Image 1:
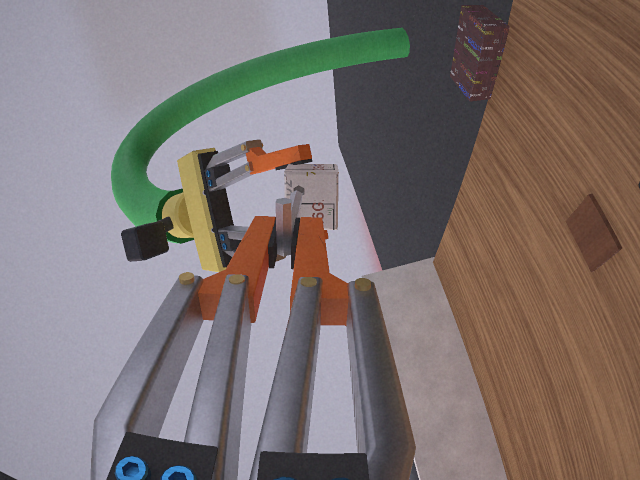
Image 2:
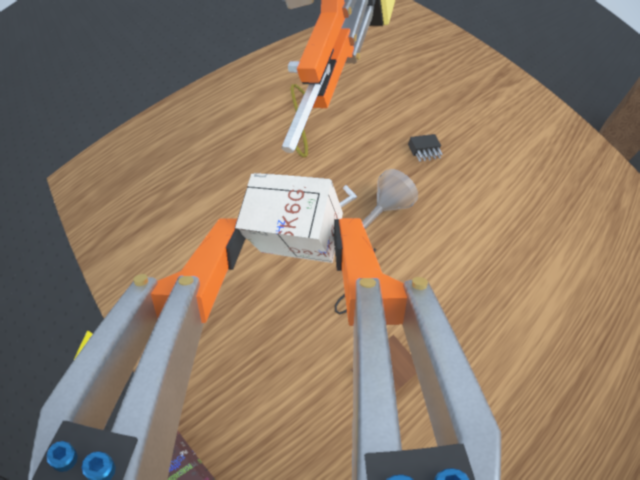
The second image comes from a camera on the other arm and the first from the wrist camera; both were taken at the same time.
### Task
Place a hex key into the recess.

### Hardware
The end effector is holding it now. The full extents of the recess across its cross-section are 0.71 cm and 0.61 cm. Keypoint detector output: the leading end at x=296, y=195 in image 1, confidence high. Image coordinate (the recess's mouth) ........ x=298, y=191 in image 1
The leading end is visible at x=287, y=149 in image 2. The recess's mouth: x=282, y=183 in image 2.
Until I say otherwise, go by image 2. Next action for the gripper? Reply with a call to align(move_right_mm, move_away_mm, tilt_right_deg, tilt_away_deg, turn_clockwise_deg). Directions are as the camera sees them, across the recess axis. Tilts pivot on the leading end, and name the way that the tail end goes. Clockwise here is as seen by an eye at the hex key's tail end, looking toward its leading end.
align(1.8, -1.0, -5, 3, -2)
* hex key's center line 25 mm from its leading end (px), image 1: x=291, y=216
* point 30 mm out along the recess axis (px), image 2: x=298, y=126
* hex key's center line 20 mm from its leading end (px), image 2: x=301, y=115
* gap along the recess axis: 17.0 mm
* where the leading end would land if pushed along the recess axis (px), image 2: x=277, y=182
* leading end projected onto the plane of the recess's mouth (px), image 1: x=299, y=187

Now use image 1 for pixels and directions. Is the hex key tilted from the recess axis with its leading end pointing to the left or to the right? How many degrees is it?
1 degree right
